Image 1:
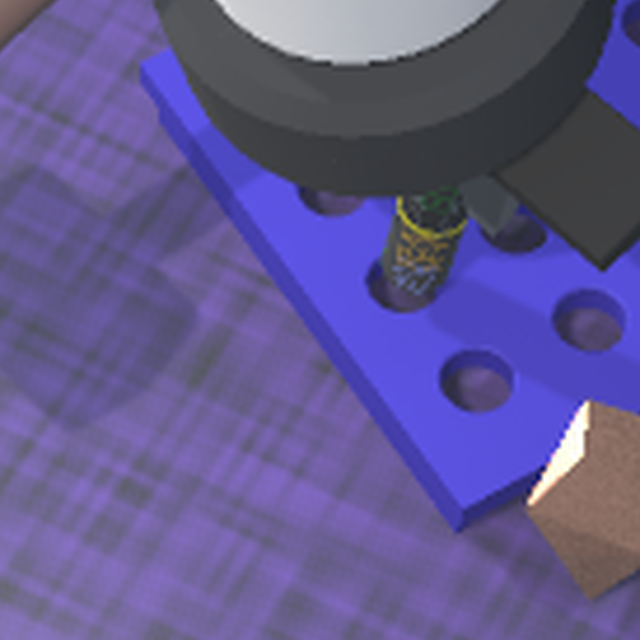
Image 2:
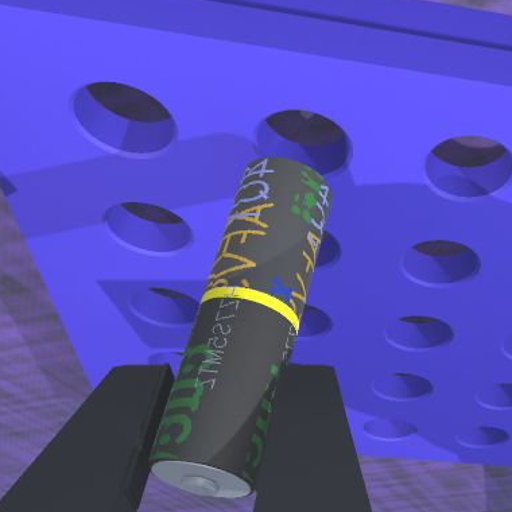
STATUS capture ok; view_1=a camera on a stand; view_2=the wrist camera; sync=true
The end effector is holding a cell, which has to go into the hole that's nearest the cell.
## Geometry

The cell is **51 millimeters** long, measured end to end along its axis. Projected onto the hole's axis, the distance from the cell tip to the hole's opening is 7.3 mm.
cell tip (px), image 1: (416, 263)
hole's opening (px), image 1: (404, 280)
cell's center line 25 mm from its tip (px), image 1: (435, 202)
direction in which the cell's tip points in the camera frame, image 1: [-0.10, 0.35, 0.93]
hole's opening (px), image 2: (303, 147)
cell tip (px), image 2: (288, 186)
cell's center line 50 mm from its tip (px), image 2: (201, 480)
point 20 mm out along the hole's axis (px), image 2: (291, 247)
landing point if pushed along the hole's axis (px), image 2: (292, 152)
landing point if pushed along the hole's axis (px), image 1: (414, 283)

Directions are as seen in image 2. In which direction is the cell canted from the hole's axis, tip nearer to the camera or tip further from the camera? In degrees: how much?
nearer, 3 degrees

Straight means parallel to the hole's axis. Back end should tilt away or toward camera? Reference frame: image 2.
toward

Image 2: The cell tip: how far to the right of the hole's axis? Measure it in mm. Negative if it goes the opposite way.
-1.5

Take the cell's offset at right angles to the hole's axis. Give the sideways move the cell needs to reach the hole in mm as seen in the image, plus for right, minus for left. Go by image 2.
+1.5 mm

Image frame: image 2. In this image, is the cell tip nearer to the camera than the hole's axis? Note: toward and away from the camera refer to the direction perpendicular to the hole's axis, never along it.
no

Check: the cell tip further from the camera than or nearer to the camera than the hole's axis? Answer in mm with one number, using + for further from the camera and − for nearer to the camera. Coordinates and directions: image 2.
1.5

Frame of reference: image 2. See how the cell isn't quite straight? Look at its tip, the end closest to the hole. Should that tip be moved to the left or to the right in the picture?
Left

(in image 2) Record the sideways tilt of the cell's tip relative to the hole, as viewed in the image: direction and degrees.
Right, 7°
